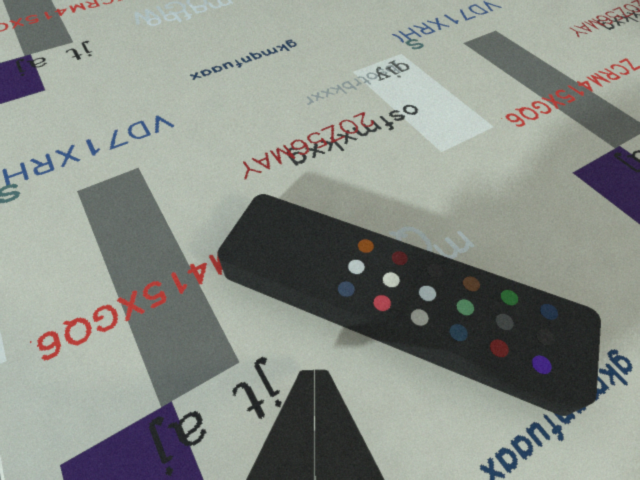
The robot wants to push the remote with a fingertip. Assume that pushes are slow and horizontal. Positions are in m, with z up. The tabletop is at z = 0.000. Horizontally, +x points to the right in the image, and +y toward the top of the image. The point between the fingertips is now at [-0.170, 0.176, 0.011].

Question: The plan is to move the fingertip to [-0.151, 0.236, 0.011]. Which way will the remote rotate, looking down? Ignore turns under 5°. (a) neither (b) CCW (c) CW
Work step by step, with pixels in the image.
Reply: The push goes from [314, 374] to [356, 246].
In the image, it goes mostly up.
The center of mass is at [396, 292].
The push's line passes left of the center of mass.
Pushing up, left of the center of mass, turns it clockwise.
Answer: c

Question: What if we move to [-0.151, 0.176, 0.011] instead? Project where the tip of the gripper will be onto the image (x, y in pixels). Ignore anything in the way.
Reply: [364, 374]

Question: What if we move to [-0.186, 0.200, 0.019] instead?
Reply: [276, 309]

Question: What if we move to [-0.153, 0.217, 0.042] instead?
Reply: [359, 243]

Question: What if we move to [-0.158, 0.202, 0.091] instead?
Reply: [361, 186]

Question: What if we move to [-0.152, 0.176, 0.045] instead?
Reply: [372, 341]

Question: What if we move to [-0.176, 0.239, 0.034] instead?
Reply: [301, 210]
